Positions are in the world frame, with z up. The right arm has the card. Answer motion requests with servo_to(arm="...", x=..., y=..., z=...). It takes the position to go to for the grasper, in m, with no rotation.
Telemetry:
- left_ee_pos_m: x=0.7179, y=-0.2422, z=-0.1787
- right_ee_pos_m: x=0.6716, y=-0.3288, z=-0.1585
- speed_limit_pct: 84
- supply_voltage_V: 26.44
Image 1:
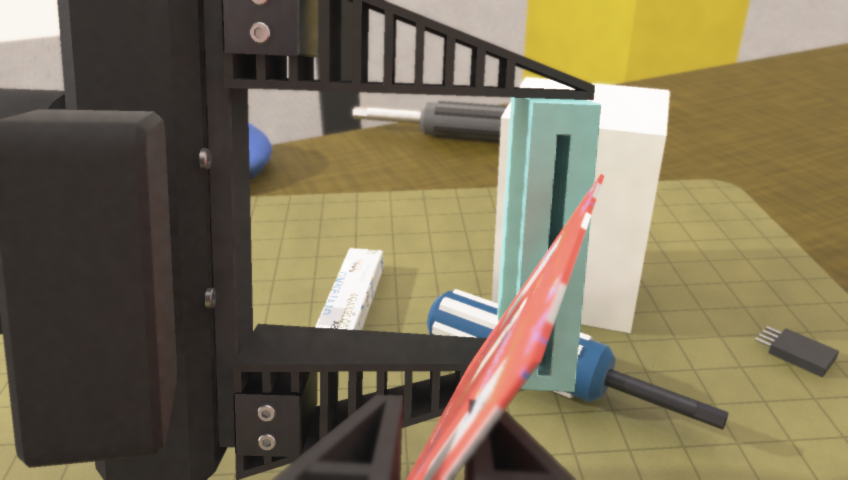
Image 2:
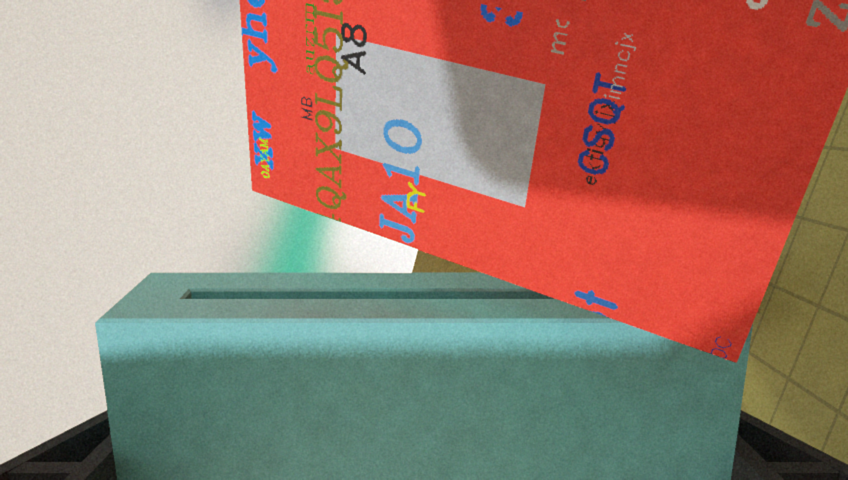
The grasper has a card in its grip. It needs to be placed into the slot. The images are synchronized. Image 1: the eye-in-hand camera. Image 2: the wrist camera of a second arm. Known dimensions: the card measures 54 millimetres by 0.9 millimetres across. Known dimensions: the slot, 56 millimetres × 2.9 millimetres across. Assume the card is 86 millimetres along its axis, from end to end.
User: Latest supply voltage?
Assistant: 26.44 V
